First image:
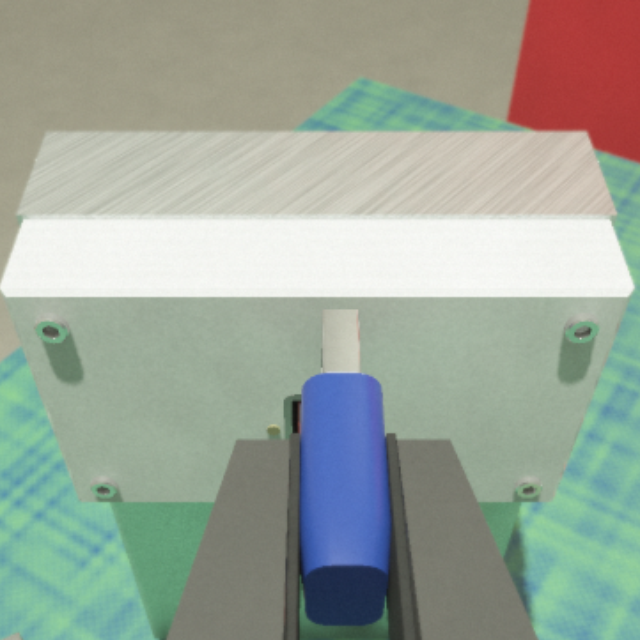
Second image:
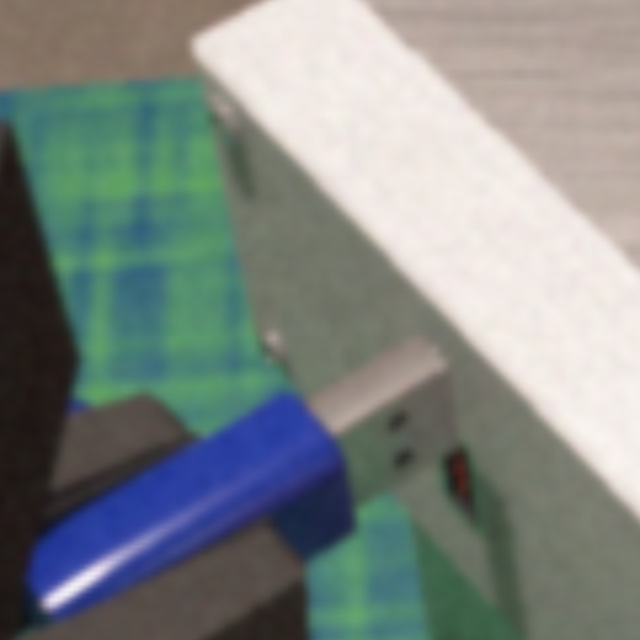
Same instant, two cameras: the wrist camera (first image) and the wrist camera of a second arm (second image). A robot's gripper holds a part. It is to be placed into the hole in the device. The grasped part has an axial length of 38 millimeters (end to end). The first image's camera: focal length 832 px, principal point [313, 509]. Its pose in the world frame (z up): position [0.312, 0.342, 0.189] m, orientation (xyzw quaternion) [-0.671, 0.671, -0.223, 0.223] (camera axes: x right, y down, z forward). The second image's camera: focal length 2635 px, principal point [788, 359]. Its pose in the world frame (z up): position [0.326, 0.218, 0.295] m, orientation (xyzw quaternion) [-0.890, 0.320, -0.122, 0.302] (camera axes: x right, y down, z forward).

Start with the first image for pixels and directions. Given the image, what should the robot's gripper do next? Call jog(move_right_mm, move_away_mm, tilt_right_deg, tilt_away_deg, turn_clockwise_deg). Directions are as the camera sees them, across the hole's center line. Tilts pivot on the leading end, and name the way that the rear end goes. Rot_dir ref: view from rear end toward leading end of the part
jog(-4.4, 19.6, 0, 0, 0)

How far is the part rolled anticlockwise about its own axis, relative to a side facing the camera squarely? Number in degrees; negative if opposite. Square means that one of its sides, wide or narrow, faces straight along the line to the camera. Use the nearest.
-2

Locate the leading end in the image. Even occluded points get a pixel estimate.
[339, 344]

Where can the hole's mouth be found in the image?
[308, 429]

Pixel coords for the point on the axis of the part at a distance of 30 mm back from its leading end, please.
[343, 532]

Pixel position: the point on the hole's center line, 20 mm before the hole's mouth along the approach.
[308, 537]

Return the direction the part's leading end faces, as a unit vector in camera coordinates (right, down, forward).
[0.00, -0.80, 0.60]

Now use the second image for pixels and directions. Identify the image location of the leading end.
[440, 389]

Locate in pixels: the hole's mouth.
[458, 475]

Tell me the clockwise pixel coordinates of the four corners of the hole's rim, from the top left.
[437, 418], [469, 452], [478, 530], [447, 496]

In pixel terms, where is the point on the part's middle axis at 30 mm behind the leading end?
[136, 574]

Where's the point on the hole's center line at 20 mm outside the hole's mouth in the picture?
[275, 590]

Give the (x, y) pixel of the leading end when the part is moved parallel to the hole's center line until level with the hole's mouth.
[469, 372]

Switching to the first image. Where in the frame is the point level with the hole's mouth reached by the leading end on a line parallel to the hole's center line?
[338, 328]

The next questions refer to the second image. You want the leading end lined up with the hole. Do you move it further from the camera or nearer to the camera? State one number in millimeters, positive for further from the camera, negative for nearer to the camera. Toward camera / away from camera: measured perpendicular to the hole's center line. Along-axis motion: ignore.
18.7

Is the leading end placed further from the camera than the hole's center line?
No
